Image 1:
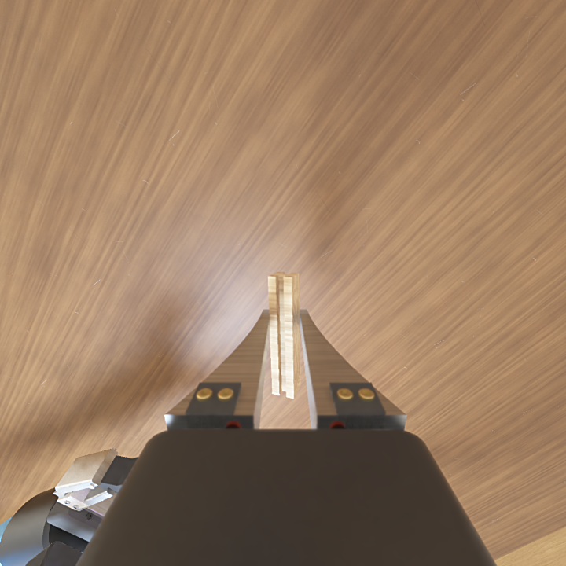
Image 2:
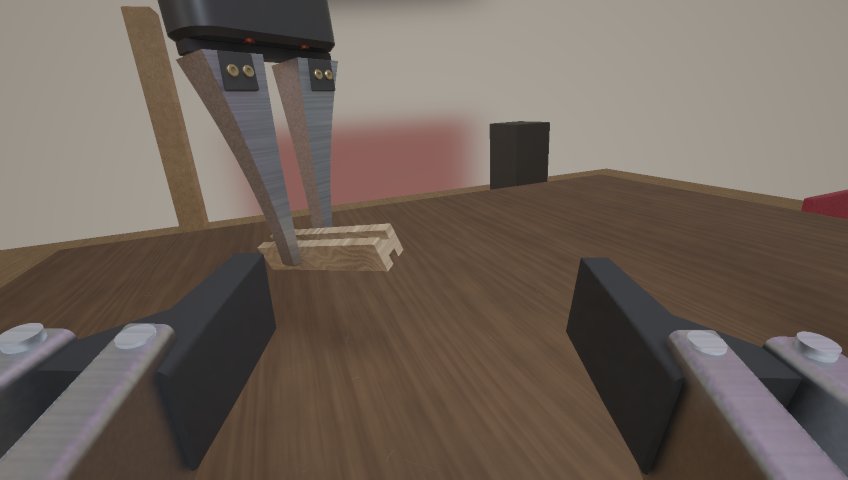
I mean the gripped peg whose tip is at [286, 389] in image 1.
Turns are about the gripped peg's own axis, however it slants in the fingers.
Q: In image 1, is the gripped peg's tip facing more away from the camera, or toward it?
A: away
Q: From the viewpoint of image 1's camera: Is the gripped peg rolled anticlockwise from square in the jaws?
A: no
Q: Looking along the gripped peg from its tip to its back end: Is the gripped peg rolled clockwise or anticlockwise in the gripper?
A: anticlockwise
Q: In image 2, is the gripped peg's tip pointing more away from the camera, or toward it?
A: toward
